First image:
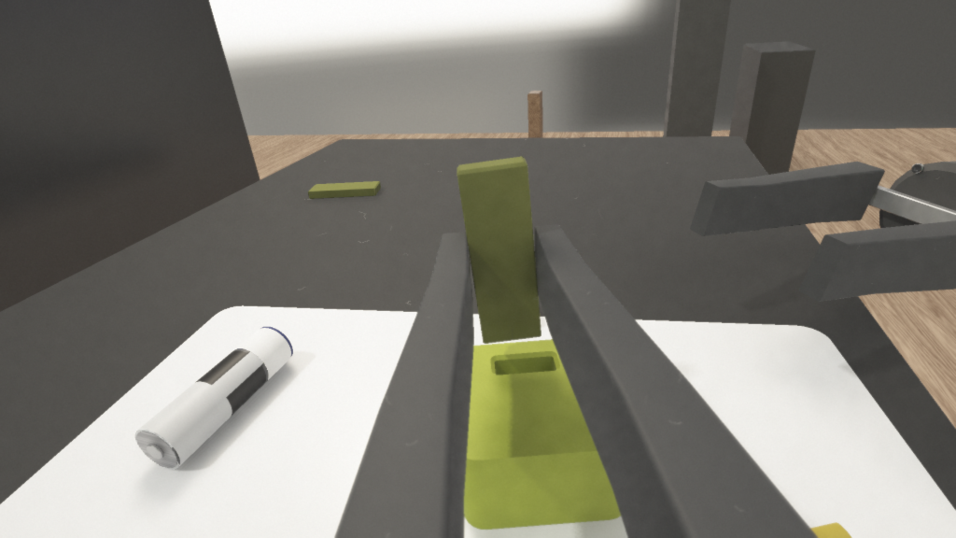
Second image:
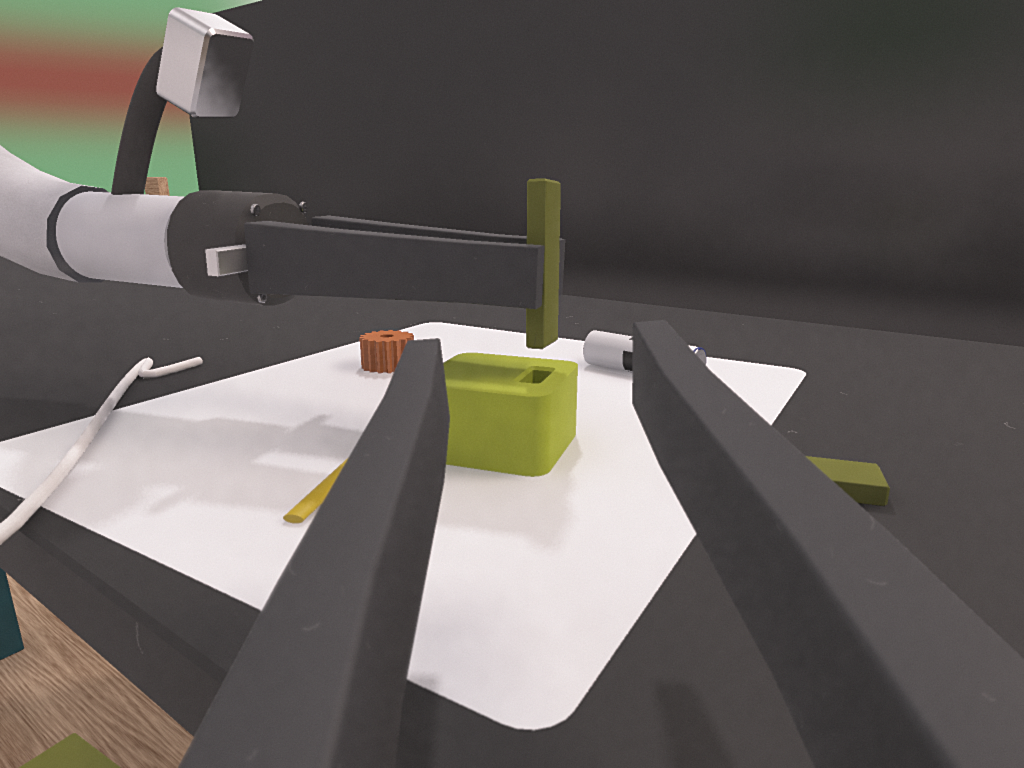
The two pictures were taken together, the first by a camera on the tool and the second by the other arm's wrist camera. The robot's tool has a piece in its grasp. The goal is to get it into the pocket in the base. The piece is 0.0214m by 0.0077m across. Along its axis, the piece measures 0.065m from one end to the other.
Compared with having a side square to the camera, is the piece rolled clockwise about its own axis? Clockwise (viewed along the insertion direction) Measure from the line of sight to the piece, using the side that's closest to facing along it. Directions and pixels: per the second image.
Yes

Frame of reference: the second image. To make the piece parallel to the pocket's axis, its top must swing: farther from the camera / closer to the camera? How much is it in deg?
Closer, 3.4°

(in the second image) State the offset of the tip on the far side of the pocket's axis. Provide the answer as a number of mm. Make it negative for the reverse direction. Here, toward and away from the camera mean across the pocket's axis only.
3.7

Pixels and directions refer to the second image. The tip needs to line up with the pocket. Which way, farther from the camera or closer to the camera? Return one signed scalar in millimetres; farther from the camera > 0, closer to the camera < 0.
-3.7

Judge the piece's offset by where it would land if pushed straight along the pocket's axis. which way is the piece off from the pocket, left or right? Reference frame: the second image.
right

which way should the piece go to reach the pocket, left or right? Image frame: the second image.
left

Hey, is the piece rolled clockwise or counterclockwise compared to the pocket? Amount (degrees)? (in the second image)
0.0°

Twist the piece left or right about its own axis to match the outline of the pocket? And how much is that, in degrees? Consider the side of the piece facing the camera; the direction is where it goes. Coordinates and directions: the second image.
0.0°
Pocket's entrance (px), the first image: (524, 362)
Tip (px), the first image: (511, 335)
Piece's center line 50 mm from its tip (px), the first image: (496, 210)
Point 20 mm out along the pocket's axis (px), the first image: (523, 318)
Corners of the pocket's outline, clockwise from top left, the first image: (493, 357), (552, 353), (556, 367), (495, 372)
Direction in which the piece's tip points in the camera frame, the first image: [0.13, 0.87, 0.48]
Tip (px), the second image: (542, 344)
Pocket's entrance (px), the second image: (535, 374)
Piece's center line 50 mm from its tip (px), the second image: (543, 220)
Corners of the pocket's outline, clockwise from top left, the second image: (516, 380), (533, 366), (553, 368), (537, 382)
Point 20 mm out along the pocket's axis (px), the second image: (535, 326)
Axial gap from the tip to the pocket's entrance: 11.6 mm
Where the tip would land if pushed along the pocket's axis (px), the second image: (541, 372)
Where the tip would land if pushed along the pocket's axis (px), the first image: (512, 361)

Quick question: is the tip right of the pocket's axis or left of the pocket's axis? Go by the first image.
Left
